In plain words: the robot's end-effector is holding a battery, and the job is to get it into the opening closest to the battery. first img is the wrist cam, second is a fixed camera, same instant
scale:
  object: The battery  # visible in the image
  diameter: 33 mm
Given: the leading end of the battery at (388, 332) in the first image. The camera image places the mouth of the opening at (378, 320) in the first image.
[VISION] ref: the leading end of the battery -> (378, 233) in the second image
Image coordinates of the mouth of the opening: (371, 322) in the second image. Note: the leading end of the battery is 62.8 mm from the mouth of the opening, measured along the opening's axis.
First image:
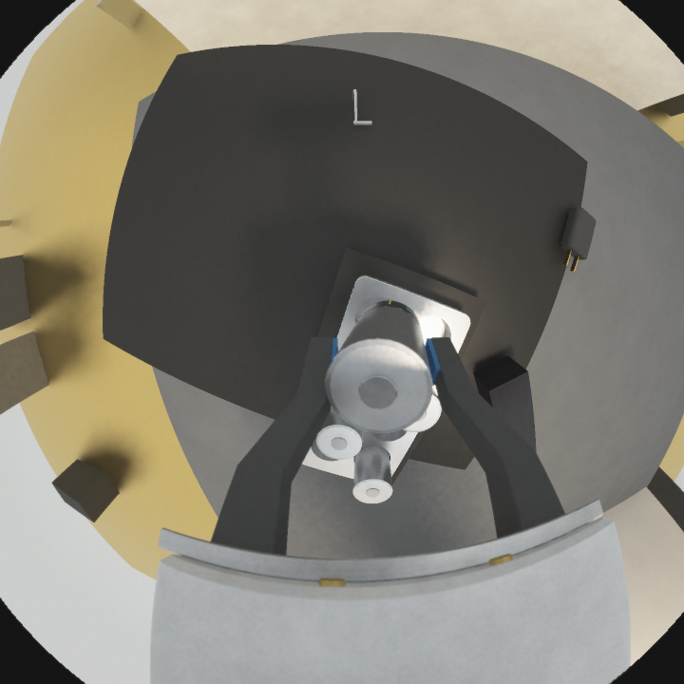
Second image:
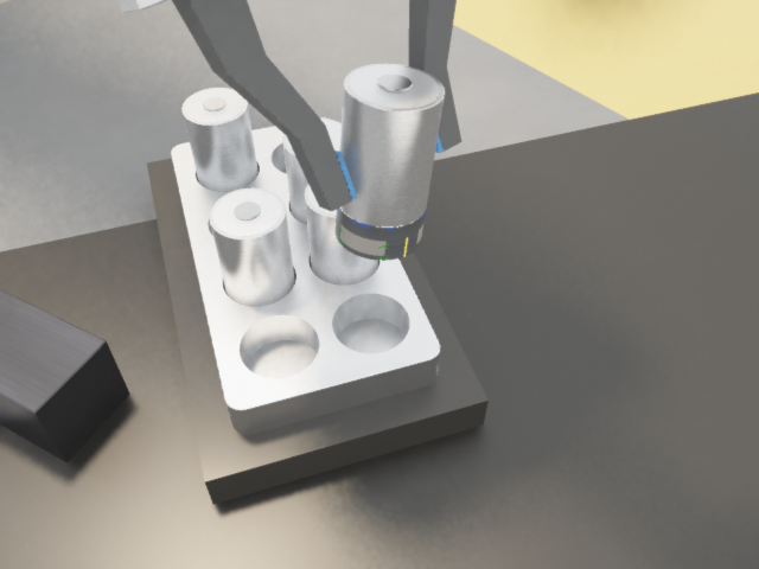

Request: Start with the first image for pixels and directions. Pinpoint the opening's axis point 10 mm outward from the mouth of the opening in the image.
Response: (379, 323)
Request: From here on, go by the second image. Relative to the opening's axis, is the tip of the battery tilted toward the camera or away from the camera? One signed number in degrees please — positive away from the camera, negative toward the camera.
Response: -6.1
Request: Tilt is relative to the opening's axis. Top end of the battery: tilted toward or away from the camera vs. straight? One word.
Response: away
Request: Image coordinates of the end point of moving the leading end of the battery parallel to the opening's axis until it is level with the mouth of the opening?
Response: (378, 335)
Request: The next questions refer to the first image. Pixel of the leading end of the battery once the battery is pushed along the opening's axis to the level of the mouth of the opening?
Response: (381, 309)
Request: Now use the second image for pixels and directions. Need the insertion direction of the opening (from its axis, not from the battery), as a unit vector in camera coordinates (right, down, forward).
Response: [0.00, 0.67, 0.74]
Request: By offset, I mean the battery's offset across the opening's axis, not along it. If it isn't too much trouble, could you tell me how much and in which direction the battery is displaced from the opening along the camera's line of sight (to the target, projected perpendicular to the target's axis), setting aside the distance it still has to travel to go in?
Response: 7.6 mm toward the camera
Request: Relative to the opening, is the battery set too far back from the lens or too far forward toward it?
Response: Too far forward toward the lens, 7.6 mm.
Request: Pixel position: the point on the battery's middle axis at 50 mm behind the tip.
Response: (391, 115)
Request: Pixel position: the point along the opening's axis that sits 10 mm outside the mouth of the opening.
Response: (370, 308)
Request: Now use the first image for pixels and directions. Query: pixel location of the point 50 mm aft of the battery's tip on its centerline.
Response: (381, 375)
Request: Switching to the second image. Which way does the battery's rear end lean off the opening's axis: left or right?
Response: right
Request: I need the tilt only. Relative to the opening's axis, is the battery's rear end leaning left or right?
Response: right
